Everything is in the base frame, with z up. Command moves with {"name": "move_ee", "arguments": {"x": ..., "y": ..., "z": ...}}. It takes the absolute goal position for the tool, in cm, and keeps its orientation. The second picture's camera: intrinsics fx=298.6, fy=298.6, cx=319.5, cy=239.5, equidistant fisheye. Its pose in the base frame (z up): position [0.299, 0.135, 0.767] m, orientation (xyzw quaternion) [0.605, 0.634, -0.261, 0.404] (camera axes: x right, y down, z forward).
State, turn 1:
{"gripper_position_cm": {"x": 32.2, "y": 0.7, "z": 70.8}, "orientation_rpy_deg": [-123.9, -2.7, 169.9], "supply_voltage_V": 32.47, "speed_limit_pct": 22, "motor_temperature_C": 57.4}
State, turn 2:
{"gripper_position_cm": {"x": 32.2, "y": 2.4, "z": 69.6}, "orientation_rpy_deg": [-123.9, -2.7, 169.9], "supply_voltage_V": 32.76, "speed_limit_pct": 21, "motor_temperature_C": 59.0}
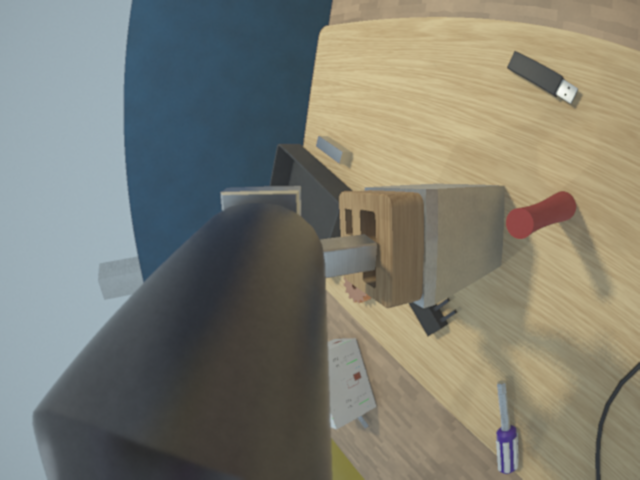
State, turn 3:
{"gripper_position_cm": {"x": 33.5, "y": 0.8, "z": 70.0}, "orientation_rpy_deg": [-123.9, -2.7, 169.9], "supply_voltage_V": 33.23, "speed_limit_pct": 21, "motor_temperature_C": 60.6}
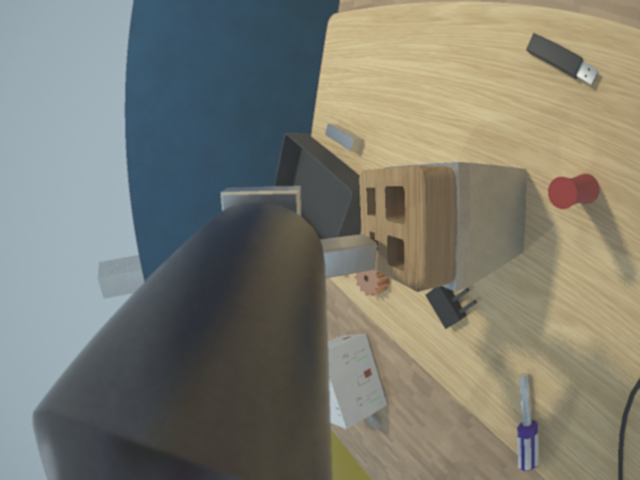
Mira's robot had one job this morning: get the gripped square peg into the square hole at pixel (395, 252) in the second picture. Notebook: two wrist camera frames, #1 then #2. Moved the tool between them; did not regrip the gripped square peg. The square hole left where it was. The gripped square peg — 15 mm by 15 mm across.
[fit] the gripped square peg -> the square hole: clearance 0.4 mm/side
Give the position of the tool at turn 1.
{"x": 32.2, "y": 0.7, "z": 70.8}
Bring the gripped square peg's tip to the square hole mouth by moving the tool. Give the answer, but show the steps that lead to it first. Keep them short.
Now at {"x": 33.5, "y": 0.8, "z": 70.0}
Move by {"x": 0.0, "y": 1.3, "z": -0.6}
x: 33.5 + 0.0 = 33.5
y: 0.8 + 1.3 = 2.1
z: 70.0 - 0.6 = 69.4
=> {"name": "move_ee", "arguments": {"x": 33.5, "y": 2.1, "z": 69.4}}
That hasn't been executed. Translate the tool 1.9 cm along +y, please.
{"name": "move_ee", "arguments": {"x": 33.5, "y": 2.7, "z": 70.0}}
